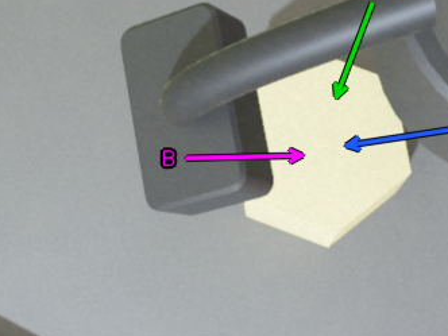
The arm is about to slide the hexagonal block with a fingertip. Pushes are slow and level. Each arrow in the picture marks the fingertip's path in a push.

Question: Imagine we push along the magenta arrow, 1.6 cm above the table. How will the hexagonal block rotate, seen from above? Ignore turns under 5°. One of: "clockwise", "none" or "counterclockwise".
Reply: none

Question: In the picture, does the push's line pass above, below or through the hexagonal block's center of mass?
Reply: Through it

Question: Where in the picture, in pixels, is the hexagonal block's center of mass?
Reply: [316, 151]

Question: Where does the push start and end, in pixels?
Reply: From [187, 158] to [301, 155]
